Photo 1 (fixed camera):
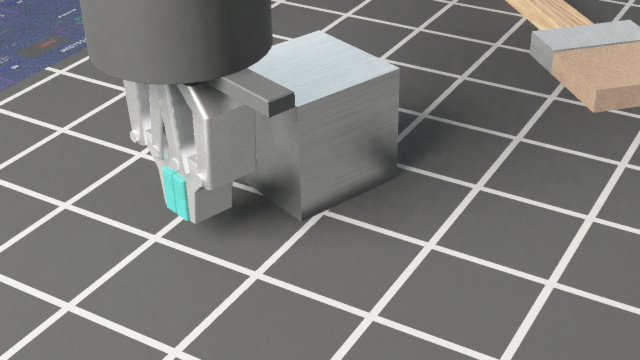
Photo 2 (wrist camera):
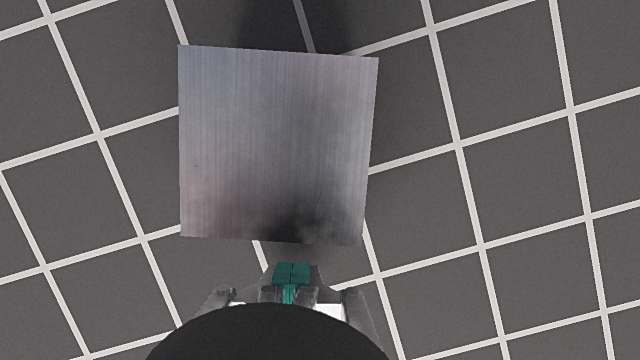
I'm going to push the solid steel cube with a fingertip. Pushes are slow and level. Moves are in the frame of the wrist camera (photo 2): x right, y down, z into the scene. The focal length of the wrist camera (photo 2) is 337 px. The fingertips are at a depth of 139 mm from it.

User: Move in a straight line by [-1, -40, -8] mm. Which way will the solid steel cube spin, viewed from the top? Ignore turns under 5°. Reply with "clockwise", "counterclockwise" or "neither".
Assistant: neither
